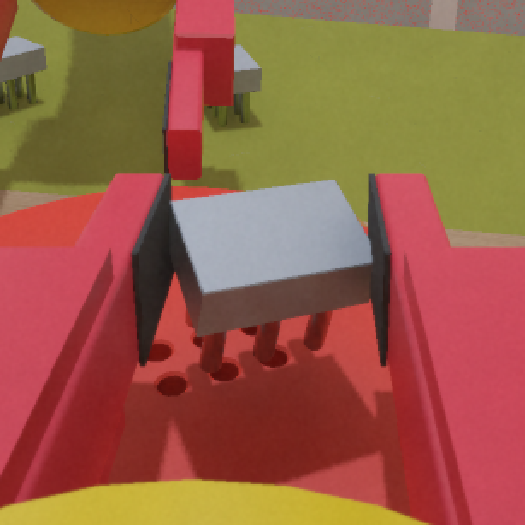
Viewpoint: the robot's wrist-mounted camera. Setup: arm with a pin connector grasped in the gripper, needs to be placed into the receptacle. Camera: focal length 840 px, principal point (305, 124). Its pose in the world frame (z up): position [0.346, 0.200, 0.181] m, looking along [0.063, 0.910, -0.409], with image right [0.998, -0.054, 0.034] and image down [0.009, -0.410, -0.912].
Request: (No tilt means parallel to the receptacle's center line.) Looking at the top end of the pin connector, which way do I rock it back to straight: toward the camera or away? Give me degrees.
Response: Away from the camera, 14°
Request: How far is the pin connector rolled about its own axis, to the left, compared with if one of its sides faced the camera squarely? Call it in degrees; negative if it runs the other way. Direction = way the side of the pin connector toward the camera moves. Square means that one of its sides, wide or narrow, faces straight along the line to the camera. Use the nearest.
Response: -28
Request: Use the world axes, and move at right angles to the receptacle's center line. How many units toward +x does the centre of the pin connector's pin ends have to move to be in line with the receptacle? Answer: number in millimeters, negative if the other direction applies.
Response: -8.9
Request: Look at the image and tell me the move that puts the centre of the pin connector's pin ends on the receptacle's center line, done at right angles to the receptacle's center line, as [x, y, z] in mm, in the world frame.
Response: [-8.9, 3.1, 0.0]
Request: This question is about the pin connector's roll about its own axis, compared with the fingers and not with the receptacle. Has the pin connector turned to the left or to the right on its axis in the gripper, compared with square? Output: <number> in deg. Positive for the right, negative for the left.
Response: 21
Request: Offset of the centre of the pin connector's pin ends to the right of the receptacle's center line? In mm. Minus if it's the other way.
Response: 8.9
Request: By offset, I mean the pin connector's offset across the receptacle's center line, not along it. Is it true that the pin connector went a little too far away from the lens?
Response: No
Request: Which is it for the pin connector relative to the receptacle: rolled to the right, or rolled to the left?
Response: left
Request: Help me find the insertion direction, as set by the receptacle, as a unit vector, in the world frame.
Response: [0.00, 0.00, -1.00]
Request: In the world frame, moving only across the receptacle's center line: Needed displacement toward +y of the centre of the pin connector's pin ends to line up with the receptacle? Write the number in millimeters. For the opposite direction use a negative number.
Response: 3.1
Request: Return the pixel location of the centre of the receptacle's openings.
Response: (215, 352)
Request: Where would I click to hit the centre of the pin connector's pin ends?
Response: (254, 330)
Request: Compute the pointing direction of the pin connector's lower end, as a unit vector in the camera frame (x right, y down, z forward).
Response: [-0.17, 0.78, 0.60]
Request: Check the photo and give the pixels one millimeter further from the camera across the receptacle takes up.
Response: 2.9
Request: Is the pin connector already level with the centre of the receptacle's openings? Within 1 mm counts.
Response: no
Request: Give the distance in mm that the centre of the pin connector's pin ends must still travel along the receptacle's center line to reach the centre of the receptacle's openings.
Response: 8.6 mm
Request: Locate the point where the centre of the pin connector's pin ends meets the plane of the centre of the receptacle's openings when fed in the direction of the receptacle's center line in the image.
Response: (254, 361)
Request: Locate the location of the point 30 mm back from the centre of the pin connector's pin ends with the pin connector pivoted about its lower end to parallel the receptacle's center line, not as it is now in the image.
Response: (256, 214)
